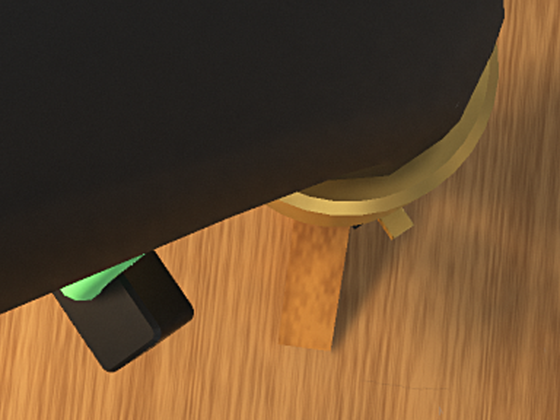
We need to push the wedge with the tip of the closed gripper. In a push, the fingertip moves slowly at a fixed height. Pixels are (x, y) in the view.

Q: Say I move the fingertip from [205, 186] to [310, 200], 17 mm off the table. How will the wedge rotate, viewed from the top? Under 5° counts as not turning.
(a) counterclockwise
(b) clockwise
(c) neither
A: b
